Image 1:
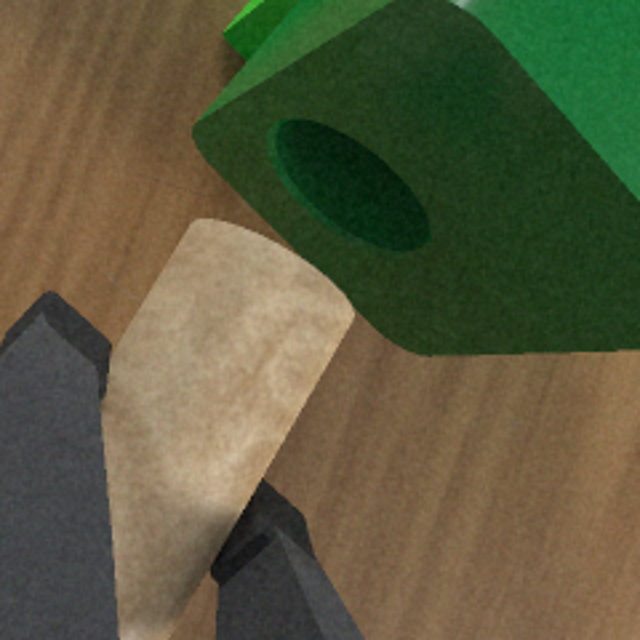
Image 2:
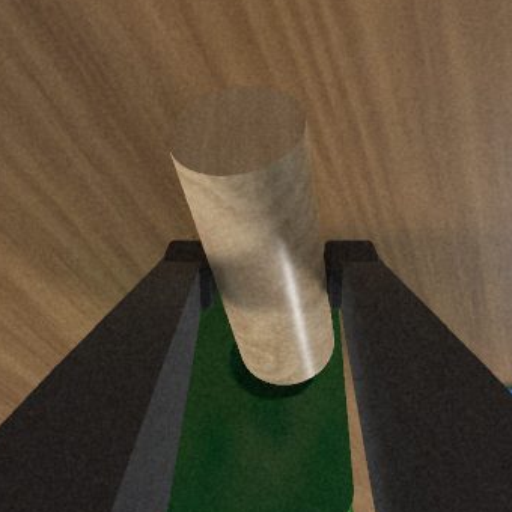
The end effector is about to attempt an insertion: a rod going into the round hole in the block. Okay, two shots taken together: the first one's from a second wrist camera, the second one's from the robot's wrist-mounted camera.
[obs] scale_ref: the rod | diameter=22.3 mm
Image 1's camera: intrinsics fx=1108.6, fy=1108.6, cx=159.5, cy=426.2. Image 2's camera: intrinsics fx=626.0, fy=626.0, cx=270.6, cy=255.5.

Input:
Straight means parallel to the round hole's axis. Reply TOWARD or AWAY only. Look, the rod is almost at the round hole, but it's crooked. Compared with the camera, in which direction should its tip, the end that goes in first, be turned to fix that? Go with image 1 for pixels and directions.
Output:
AWAY
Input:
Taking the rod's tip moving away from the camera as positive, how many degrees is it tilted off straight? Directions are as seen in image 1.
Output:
-2.7°
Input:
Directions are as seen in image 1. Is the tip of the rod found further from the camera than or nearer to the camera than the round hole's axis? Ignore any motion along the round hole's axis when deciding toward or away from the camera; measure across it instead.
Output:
nearer
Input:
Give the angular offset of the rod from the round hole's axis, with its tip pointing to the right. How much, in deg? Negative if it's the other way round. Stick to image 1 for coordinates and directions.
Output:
-7.9
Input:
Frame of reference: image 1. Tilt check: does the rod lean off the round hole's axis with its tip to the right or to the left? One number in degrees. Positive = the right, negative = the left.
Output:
-7.9
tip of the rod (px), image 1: (270, 273)
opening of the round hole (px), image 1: (346, 192)
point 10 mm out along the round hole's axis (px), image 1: (299, 250)
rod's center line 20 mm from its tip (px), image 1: (185, 417)
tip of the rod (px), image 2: (286, 342)
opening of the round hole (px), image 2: (274, 356)
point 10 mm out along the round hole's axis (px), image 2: (274, 335)
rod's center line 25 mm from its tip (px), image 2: (271, 277)
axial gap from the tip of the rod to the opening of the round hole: 17.3 mm
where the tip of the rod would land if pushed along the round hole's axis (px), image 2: (285, 378)
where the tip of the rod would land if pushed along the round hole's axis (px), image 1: (356, 167)
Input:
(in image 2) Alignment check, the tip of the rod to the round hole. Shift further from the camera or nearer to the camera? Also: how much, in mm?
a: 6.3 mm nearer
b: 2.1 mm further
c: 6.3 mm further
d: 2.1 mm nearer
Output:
c
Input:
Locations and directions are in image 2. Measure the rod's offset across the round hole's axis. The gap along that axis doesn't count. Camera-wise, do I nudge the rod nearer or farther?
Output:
farther
